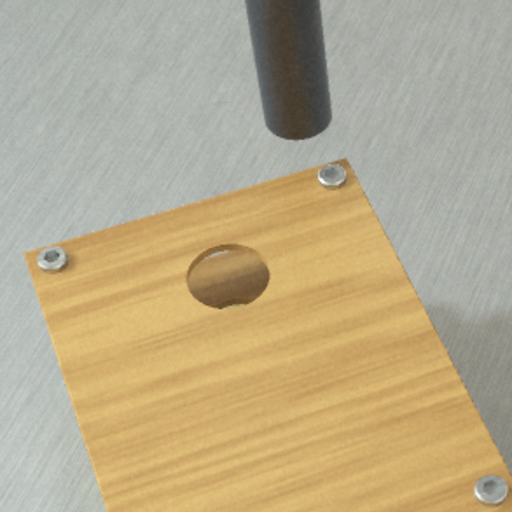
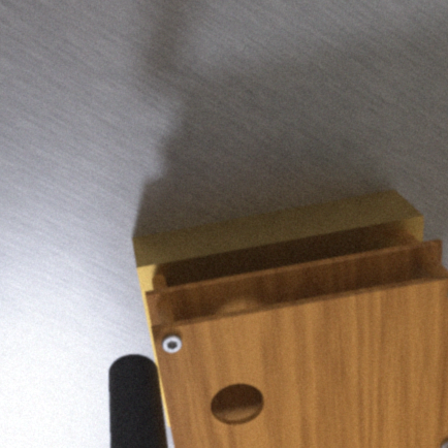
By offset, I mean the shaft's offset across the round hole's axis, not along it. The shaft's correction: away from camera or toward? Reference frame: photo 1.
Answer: Toward the camera.
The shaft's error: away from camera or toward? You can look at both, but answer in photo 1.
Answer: Away from the camera.
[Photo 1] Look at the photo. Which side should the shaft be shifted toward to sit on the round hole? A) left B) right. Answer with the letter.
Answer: A
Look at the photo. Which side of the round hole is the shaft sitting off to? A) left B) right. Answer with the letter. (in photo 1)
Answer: B
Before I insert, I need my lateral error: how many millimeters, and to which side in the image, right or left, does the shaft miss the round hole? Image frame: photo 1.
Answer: 20.0 mm, right
